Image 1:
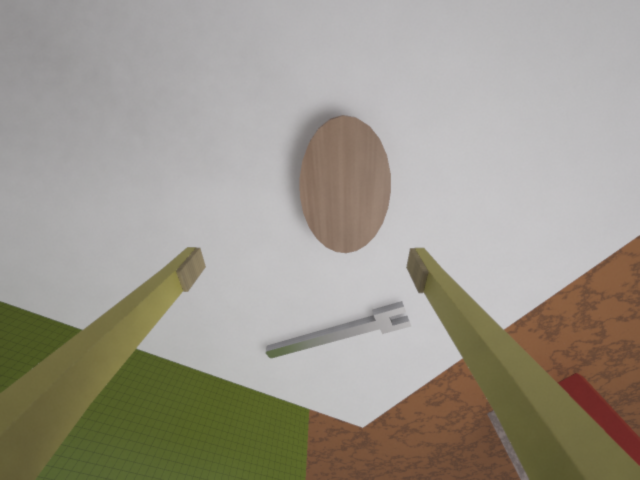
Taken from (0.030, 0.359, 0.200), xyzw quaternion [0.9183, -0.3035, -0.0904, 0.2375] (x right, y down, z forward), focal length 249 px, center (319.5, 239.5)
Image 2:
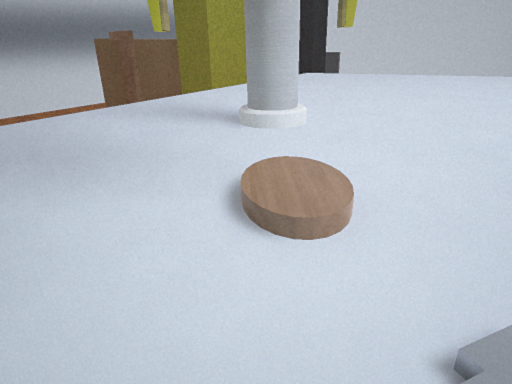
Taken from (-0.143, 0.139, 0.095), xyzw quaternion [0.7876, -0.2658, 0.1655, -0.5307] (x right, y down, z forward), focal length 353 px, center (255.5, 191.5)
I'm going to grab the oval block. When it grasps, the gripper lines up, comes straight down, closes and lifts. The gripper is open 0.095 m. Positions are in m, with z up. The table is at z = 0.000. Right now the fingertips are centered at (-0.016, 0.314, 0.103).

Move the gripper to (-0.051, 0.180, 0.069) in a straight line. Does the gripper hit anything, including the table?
No.
